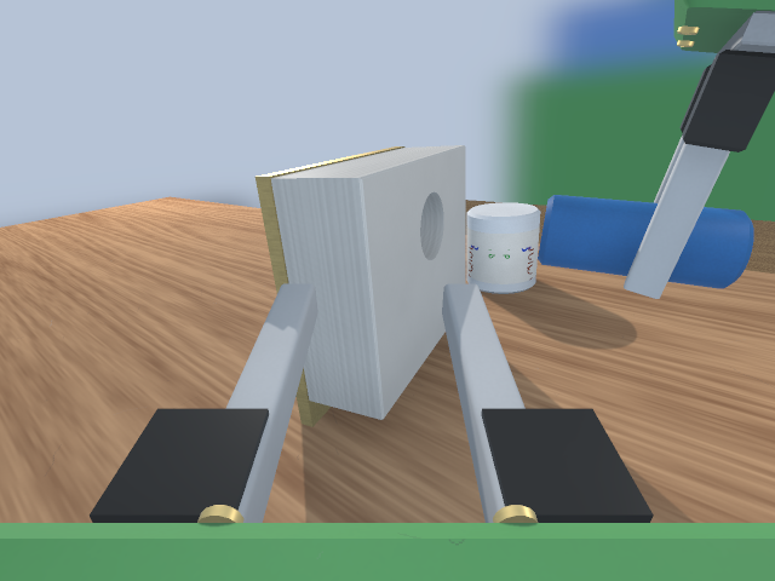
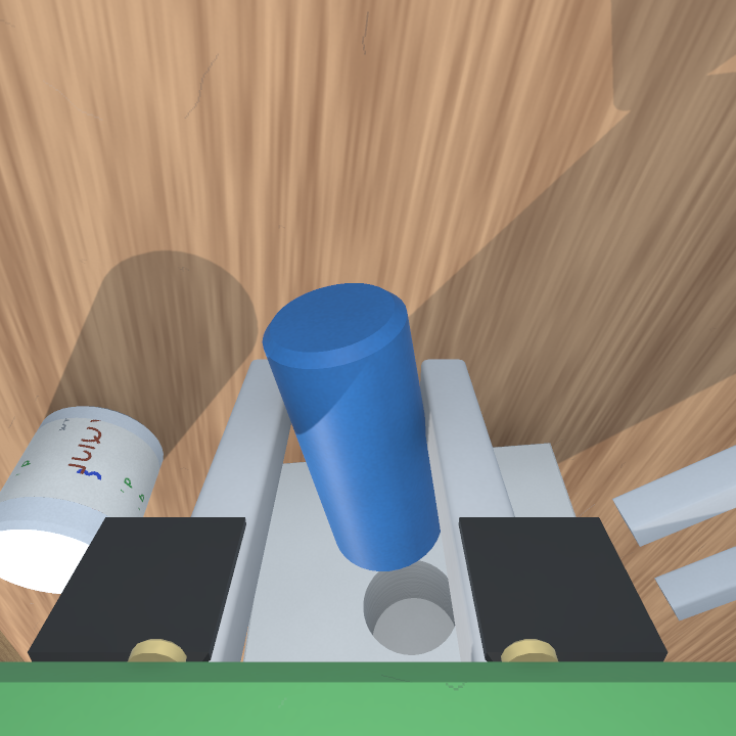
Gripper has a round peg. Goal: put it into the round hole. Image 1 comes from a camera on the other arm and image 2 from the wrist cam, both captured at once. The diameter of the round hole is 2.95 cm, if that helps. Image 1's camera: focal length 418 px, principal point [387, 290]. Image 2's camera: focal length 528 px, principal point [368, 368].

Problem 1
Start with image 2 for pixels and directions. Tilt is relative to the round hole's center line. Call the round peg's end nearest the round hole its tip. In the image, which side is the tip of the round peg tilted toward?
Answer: Right
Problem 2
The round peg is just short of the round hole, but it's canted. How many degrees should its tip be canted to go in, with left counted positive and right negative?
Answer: +4°
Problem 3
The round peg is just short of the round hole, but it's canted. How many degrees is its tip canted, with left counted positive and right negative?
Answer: -4°
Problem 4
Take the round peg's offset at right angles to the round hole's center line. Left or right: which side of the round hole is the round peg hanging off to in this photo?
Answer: left
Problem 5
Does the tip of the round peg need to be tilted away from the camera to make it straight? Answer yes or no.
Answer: yes
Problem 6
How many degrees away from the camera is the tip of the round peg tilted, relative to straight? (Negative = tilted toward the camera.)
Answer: -6°
